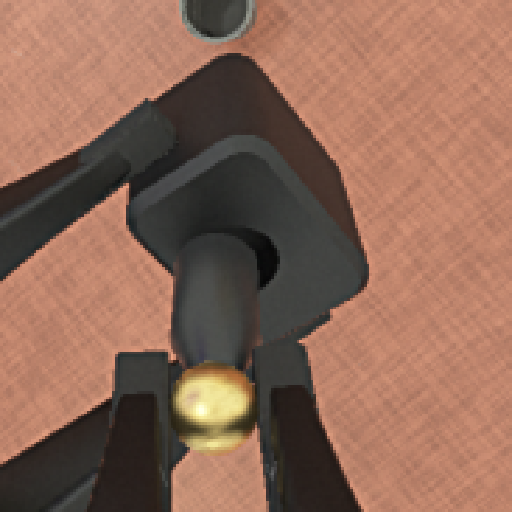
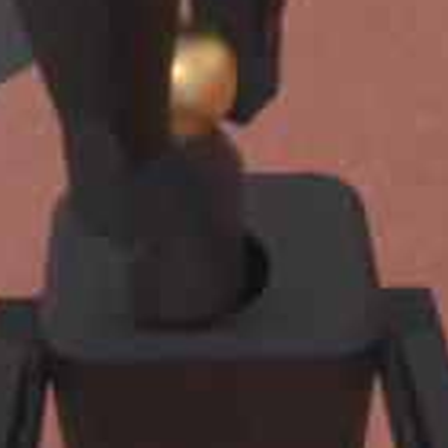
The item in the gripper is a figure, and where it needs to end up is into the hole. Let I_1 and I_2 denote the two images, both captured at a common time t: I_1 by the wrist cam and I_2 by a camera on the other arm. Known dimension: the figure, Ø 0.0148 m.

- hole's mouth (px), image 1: (235, 262)
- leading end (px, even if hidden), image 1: (216, 264)
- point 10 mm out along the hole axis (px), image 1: (238, 298)
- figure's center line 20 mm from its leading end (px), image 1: (215, 344)
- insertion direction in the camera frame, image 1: [-0.01, -0.51, 0.86]
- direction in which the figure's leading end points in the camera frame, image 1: [0.04, -0.53, 0.85]
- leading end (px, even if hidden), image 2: (184, 271)
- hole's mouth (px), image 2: (207, 266)
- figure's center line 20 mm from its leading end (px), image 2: (178, 162)
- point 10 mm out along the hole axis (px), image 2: (206, 212)
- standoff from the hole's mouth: 1.8 mm
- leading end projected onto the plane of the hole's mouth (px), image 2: (185, 280)
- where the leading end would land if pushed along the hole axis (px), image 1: (216, 258)
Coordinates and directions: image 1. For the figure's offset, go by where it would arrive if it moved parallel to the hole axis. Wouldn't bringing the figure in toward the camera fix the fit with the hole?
No
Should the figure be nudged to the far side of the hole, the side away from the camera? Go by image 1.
Yes
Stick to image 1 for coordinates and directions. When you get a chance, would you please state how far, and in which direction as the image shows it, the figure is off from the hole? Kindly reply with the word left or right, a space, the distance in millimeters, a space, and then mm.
left 3.4 mm
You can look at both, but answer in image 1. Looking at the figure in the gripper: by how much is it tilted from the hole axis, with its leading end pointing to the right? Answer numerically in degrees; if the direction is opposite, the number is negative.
3
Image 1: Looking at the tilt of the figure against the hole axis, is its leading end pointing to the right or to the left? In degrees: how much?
3 degrees right
